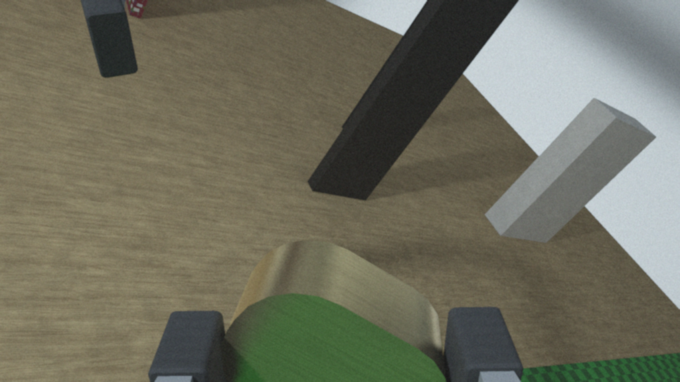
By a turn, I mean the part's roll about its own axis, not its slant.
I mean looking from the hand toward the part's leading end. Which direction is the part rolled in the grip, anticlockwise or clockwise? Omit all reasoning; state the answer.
Clockwise
